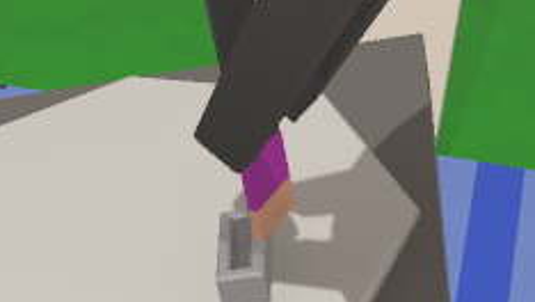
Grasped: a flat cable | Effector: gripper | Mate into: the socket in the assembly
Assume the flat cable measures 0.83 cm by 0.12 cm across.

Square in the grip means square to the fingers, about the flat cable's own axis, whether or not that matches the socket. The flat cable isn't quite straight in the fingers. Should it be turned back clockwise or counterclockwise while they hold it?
It should be turned back clockwise, 5 degrees.
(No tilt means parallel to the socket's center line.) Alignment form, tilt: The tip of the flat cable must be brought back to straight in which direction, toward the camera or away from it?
The tip must be brought back 8° away from the camera.
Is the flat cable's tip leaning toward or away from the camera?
It's leaning toward the camera.
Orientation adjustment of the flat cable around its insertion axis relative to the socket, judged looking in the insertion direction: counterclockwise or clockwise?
counterclockwise
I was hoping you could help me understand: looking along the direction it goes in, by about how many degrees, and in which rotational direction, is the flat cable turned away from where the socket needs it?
25° clockwise
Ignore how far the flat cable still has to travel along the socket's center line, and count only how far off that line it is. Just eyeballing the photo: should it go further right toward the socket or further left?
It should go further left.
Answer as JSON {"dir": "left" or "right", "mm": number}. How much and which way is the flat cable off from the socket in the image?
{"dir": "right", "mm": 4.5}
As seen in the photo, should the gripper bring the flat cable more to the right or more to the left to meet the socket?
It should bring it more to the left.
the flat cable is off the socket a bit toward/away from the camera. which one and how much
away, 1.0 mm
